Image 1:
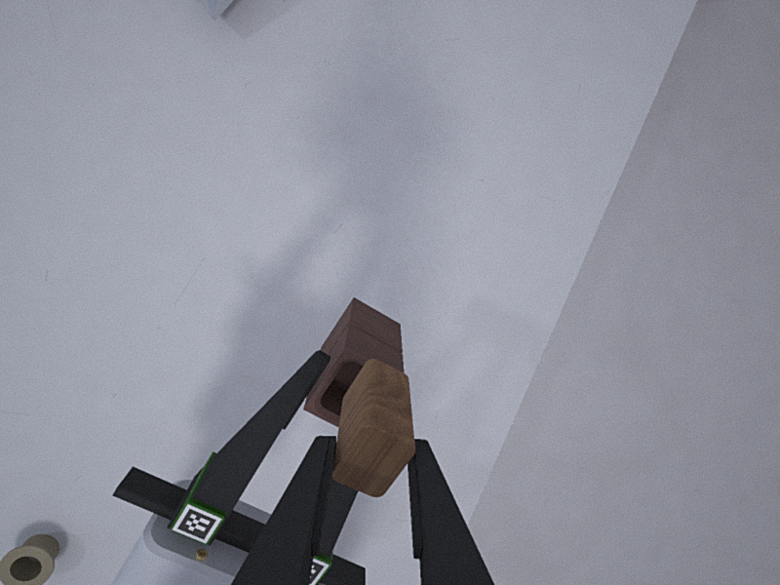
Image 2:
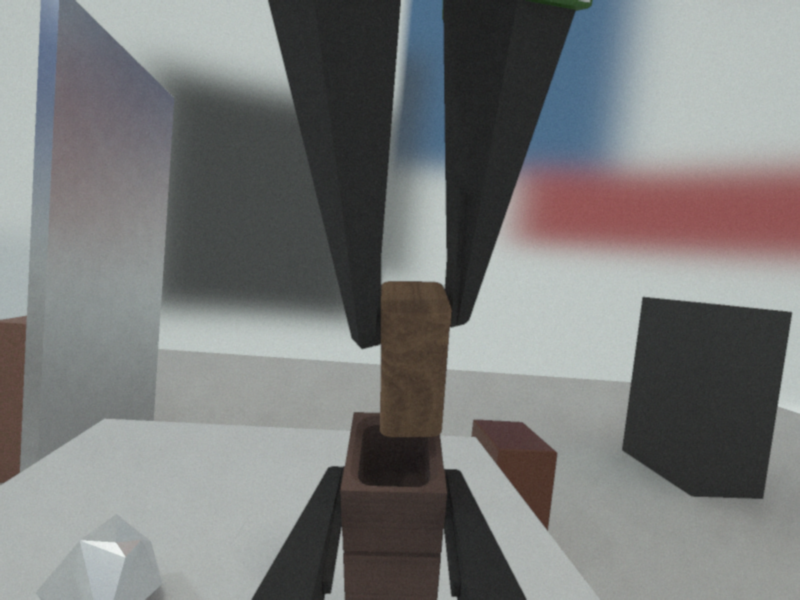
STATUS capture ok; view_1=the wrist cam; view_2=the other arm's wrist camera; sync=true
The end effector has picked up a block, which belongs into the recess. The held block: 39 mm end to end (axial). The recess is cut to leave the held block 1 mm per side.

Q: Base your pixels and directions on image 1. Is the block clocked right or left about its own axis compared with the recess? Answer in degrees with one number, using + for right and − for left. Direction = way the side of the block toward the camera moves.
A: -2
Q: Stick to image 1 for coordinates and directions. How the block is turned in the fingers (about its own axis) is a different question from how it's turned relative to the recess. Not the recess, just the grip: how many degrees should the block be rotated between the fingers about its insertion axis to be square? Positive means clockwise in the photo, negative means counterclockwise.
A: -27°
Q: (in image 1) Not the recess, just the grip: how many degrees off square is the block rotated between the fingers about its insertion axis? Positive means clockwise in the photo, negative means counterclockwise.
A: 27°
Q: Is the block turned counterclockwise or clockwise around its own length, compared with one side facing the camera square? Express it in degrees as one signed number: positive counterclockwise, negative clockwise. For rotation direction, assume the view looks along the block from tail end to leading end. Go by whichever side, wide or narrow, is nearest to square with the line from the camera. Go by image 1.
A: -28
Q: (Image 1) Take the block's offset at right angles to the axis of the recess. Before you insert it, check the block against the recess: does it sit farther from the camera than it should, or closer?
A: Closer
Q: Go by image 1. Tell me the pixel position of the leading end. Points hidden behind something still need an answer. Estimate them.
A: (375, 389)
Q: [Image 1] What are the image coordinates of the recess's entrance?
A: (353, 395)
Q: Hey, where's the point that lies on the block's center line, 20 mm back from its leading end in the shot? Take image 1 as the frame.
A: (374, 423)
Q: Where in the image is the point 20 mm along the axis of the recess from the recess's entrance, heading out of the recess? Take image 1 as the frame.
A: (349, 429)
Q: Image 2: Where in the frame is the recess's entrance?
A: (394, 447)
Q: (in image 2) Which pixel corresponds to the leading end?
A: (409, 412)
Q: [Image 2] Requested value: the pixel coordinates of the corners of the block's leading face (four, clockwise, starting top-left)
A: (380, 390), (434, 390), (443, 437), (379, 437)
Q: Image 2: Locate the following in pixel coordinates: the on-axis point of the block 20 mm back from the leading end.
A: (411, 355)
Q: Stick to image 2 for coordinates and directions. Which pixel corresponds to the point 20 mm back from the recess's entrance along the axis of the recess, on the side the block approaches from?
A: (396, 389)
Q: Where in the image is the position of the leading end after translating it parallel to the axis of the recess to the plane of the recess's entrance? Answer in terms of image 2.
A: (409, 425)
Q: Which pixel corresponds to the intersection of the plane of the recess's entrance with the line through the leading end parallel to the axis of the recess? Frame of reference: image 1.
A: (376, 382)
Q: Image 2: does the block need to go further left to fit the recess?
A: yes
